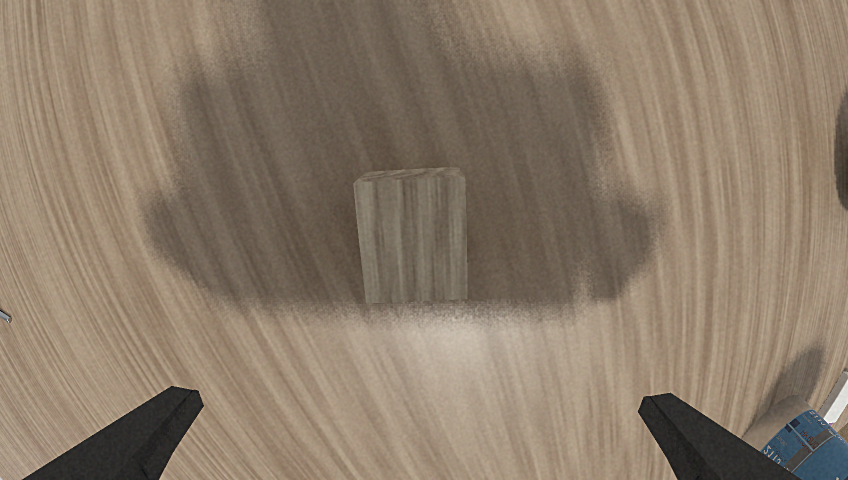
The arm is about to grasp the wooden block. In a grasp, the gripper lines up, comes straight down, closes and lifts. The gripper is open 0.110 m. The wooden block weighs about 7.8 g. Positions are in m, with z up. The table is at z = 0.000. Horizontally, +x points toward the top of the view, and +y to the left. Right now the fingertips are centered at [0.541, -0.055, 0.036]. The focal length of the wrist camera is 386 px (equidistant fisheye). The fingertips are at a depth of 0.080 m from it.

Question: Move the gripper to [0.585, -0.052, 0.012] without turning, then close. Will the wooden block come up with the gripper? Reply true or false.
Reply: true
